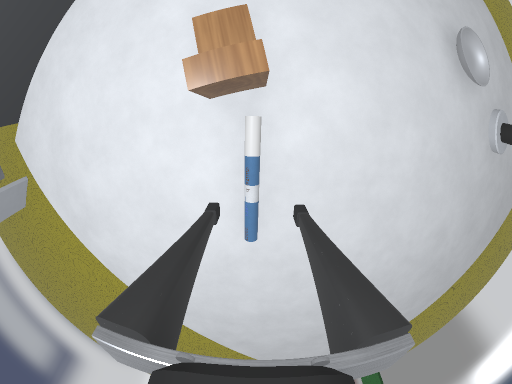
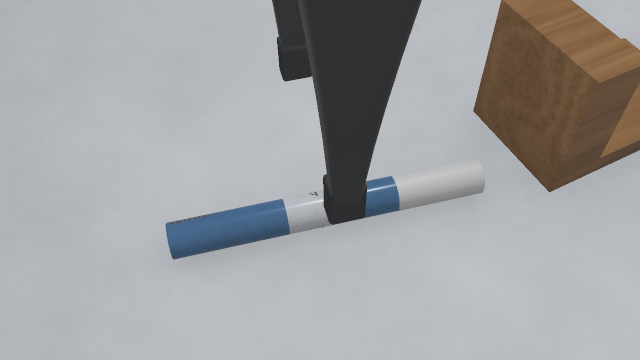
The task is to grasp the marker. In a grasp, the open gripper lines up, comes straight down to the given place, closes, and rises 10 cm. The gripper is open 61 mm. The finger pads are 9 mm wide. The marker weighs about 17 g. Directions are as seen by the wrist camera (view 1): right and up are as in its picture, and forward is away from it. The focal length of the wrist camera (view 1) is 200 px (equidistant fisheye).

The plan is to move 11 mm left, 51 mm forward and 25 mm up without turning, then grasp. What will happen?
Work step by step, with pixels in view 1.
Open fingertips: (218, 182) and (274, 183)
Their height above the table: 7 mm
Way in: clear.
The fingers overlap it by 9 mm from their tips.
Width at the pads: 15 mm
Once gripped, the pads press on it head-on.
Weight: about 17 g
Center of mass: (251, 182), 1 mm horizontally from the middle of where it's gripped
The pads can hold that.
Answer: It's held firmly, and lifts cleanly.
